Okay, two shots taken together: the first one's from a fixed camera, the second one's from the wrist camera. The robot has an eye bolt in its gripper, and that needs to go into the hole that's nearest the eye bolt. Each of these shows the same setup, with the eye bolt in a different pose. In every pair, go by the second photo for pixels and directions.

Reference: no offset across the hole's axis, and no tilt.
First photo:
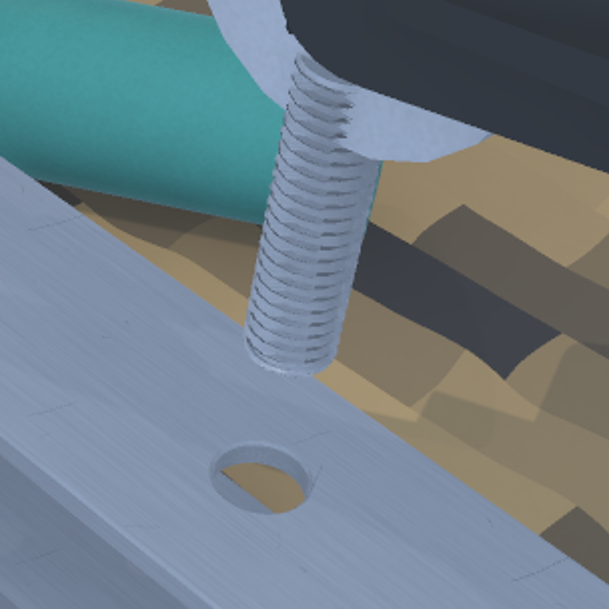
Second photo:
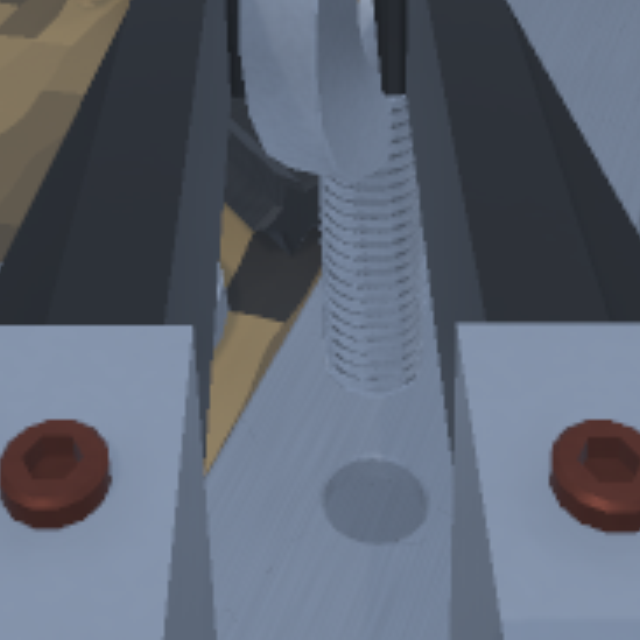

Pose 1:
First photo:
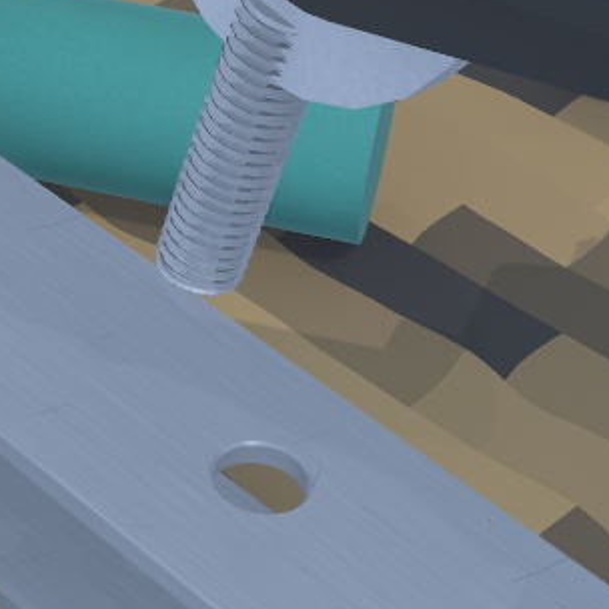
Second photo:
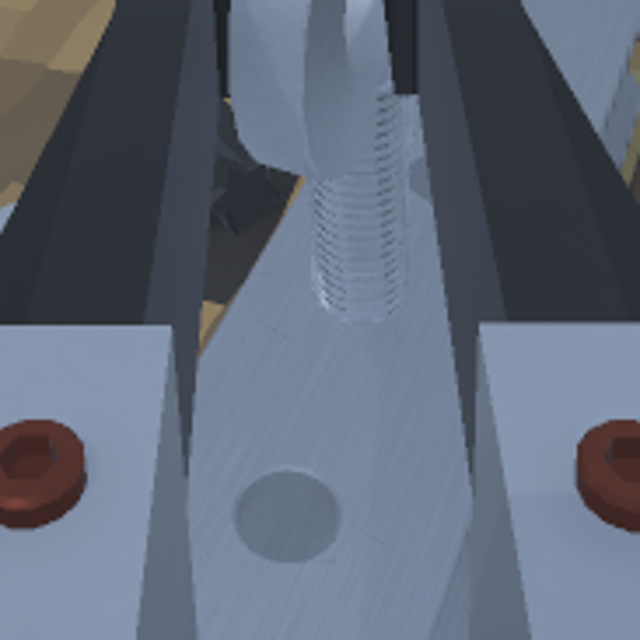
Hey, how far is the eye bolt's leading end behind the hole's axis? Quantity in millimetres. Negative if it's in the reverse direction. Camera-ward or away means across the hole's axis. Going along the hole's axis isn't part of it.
13.3

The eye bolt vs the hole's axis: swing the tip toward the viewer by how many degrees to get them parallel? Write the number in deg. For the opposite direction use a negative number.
8

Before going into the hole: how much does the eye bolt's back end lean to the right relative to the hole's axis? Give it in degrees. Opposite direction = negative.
0
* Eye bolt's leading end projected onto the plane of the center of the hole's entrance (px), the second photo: (361, 408)

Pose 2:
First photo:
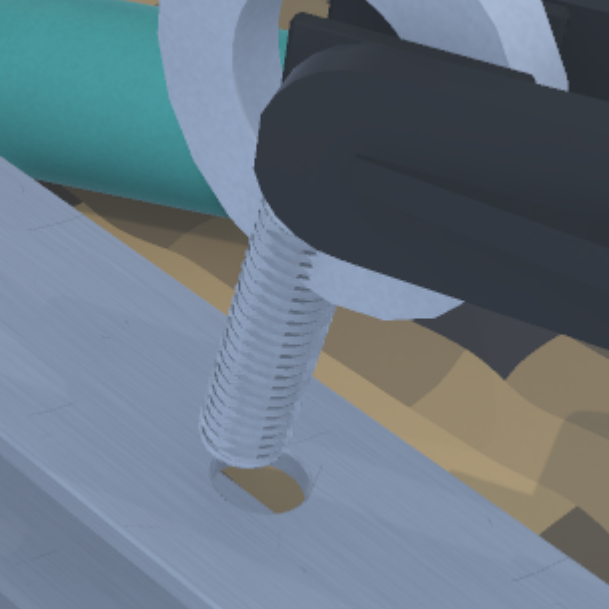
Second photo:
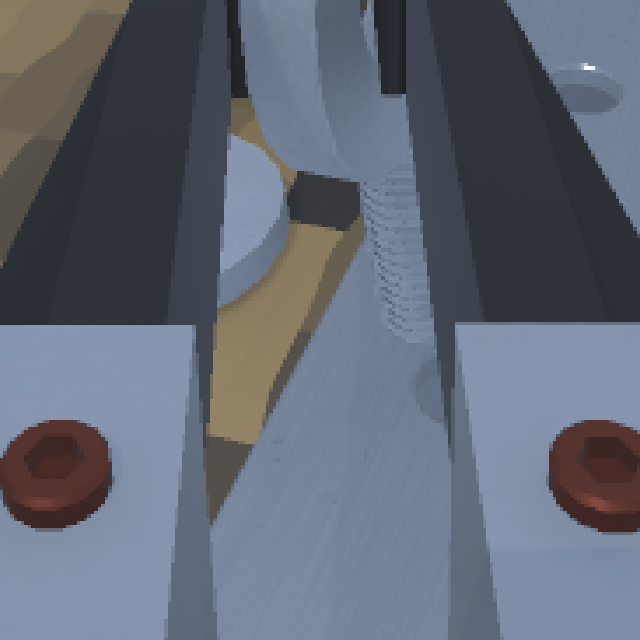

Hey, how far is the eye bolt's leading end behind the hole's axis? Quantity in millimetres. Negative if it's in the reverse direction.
1.6

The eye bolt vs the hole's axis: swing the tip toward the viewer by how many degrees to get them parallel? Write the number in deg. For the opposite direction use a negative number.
7

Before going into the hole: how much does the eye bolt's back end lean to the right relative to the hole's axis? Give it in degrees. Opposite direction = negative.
-6
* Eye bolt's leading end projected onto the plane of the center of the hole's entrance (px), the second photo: (426, 371)
